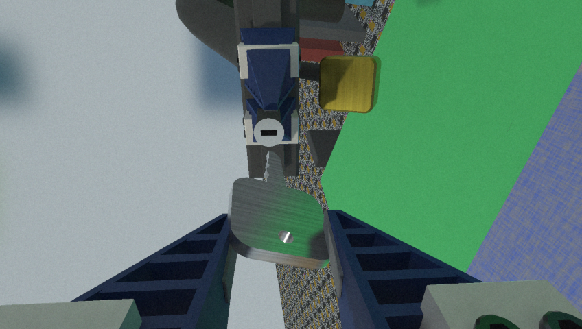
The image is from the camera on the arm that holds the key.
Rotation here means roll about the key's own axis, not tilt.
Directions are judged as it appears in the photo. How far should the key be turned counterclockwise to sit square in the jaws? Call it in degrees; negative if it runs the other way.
23

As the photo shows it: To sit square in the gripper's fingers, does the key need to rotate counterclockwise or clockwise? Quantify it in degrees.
Counterclockwise, 23°

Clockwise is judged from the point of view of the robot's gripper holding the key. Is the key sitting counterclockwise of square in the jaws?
No

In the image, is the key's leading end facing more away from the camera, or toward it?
Away
